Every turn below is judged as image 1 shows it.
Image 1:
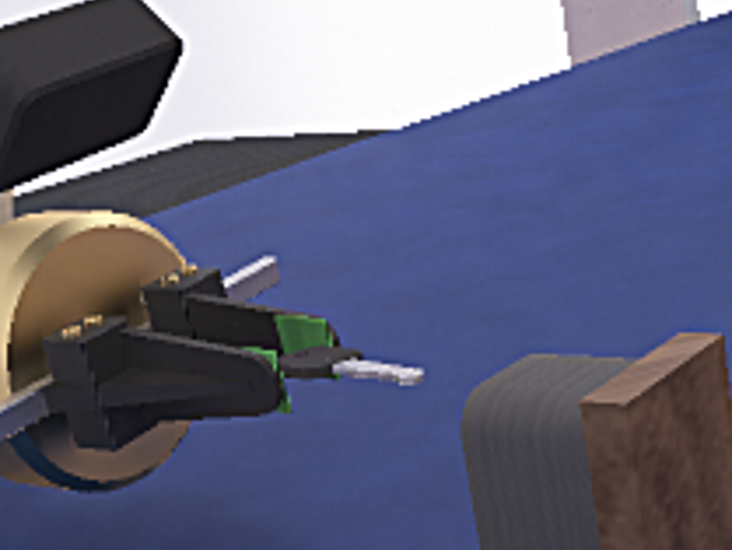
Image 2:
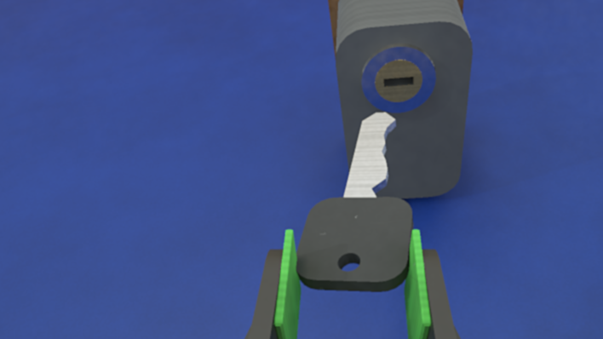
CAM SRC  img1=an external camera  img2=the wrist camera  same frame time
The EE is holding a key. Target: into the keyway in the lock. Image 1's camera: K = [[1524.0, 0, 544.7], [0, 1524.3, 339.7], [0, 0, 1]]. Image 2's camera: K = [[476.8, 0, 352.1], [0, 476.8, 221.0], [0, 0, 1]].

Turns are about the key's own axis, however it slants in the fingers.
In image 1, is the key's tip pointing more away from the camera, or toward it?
toward

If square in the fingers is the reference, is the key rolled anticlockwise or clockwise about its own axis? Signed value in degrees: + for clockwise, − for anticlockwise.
+10
